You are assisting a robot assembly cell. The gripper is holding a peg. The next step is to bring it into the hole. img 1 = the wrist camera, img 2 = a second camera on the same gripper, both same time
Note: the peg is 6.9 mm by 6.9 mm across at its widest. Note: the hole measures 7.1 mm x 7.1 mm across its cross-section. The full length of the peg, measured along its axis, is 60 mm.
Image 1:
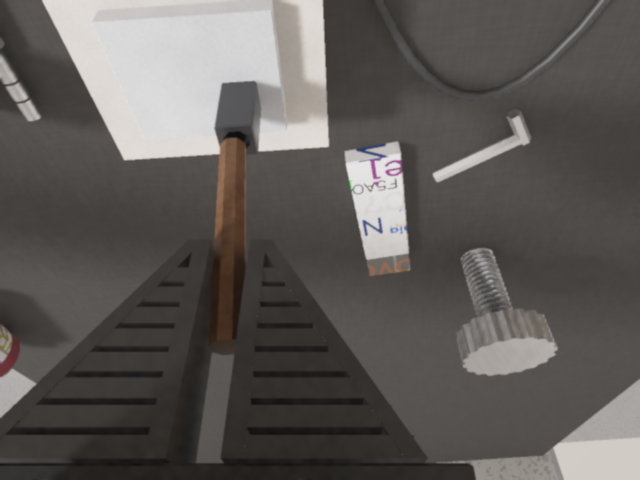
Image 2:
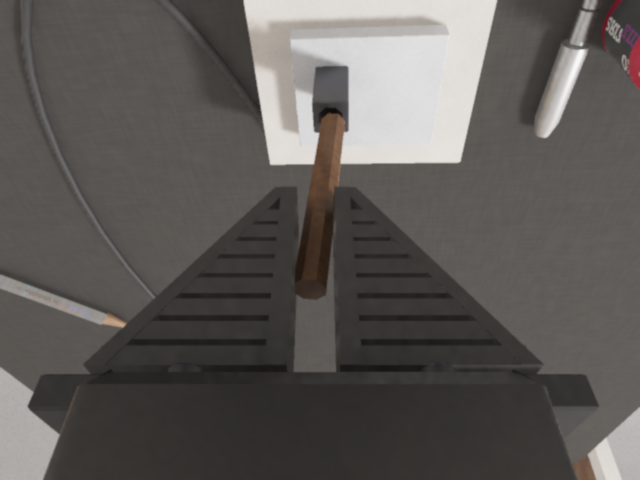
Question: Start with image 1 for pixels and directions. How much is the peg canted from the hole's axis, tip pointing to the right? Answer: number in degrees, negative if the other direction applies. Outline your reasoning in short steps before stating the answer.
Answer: Tip at (233, 147)
50 mm back along its center line: (228, 303)
If it were straight, that would be at (214, 304)
The difference has a component of 13.7 px to the right
At about 4.86 px/mm, that's 13.7 / 4.86 = 2.8 mm
Its rear end leans asin(2.8 / 50) = 3° that way, so its tip points to the left
=> -3
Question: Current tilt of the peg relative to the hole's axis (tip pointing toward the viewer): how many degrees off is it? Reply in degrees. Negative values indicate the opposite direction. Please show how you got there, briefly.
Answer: Tip at (233, 147)
50 mm back along its center line: (228, 303)
If it were straight, that would be at (214, 304)
The difference has a component of 1.8 px toward the viewer
At about 2.41 px/mm, that's 1.8 / 2.41 = 0.7 mm
Its rear end leans asin(0.7 / 50) = 1° that way, so its tip points away from the viewer
=> -1
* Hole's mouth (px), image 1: (236, 141)
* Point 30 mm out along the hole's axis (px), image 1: (227, 222)
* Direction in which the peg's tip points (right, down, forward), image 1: [-0.10, -0.78, 0.62]
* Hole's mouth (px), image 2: (330, 117)
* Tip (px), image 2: (333, 124)
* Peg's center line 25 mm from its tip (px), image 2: (325, 179)
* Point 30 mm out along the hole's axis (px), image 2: (327, 184)
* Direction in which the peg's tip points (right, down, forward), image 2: [0.10, -0.74, 0.67]
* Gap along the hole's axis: 3.0 mm
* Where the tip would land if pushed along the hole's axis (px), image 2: (333, 118)
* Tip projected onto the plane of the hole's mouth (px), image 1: (234, 141)
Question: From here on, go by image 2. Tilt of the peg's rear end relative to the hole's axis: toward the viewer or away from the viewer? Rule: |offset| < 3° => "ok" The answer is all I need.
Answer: ok
